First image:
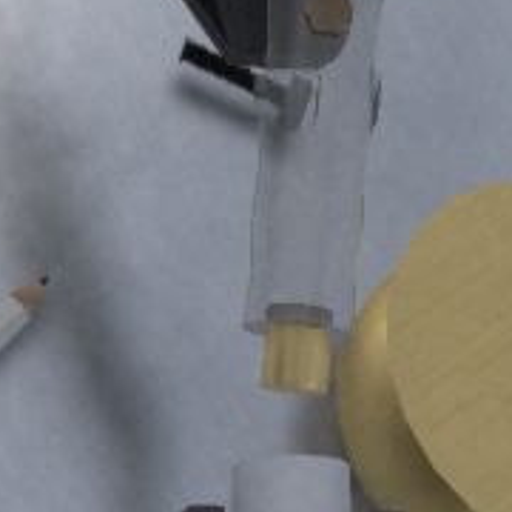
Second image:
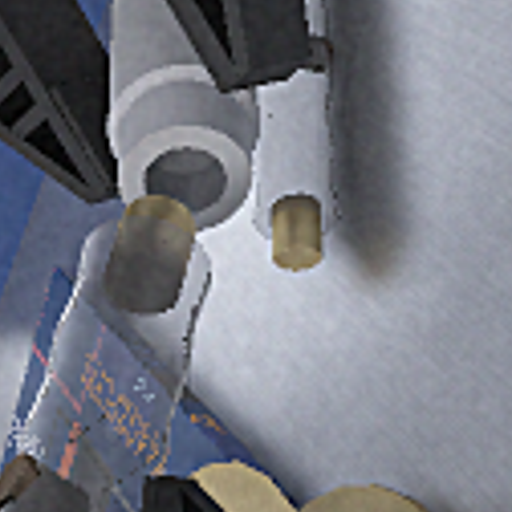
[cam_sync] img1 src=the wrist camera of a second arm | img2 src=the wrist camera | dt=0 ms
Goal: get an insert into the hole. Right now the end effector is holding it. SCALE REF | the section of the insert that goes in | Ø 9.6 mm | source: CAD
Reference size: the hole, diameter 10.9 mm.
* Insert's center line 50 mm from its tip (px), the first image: x=323, y=23
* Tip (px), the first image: x=293, y=390

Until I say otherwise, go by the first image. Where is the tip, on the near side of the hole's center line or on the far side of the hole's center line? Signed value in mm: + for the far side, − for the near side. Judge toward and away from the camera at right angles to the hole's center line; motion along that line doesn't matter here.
-3.9

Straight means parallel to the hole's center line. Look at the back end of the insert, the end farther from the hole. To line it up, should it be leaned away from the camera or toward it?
Away

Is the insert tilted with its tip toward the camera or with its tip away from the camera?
It's tilted 9° with its tip away from the camera.

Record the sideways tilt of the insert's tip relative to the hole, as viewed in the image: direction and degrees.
Left, 7°
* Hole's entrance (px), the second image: x=185, y=181
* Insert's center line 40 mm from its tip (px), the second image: x=89, y=465
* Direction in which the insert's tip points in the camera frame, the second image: [0.21, -0.80, 0.56]
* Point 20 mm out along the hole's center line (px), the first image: x=286, y=334

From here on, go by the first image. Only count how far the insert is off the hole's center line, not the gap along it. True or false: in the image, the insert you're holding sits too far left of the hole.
False

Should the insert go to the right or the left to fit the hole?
It should go to the left.
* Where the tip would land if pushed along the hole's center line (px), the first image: x=295, y=462
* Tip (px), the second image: x=159, y=224
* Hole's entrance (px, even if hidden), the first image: x=290, y=468
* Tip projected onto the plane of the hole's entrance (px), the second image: x=159, y=169
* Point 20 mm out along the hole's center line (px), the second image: x=187, y=290
